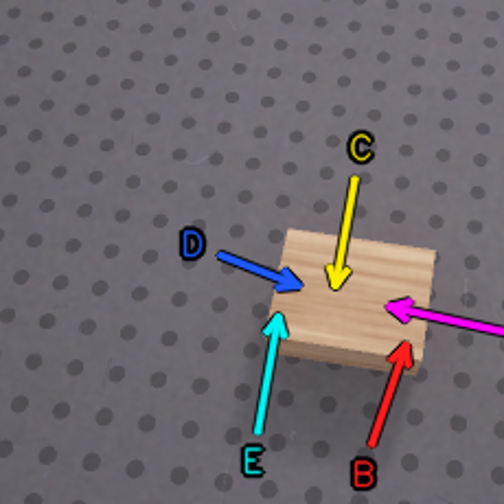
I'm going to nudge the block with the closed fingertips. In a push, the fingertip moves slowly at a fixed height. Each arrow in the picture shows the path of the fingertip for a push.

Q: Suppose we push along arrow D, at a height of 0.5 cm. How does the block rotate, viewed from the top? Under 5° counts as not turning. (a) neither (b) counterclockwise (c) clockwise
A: a
